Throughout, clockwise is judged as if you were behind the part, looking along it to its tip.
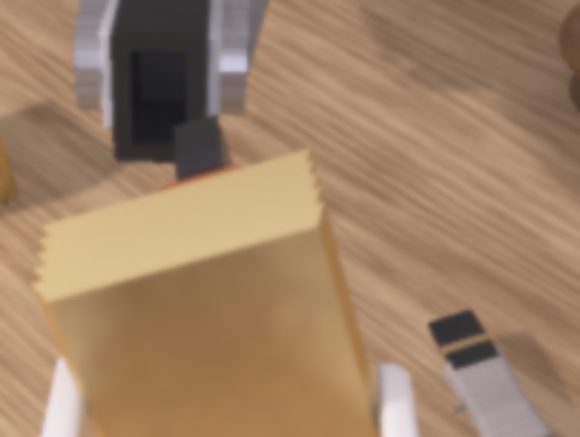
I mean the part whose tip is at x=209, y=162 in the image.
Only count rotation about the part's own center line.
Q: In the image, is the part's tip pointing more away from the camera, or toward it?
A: away
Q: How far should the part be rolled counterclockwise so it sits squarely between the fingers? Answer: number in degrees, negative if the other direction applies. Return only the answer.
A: -17.8
